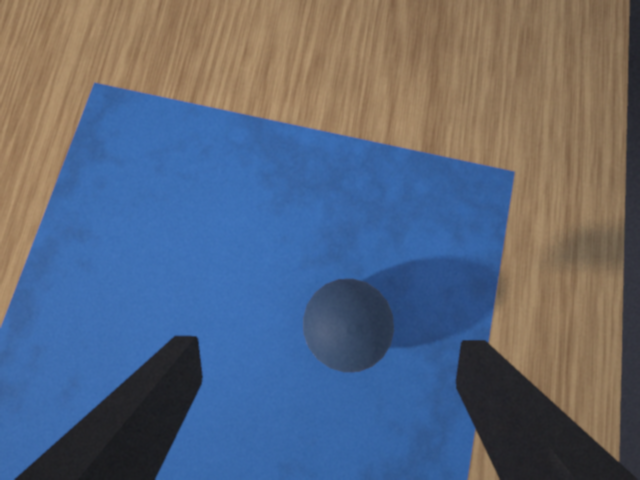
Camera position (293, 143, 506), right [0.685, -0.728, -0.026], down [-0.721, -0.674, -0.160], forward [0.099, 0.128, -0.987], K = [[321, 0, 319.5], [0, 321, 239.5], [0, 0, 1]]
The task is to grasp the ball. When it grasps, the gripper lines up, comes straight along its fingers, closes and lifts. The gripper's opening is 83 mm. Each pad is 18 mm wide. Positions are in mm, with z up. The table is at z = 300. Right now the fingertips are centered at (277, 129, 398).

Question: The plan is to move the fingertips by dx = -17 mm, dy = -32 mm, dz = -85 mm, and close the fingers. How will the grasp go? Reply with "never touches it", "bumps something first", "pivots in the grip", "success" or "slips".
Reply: never touches it

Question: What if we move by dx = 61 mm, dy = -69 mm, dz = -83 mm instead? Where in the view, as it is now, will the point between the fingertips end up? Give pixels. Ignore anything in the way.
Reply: (489, 335)
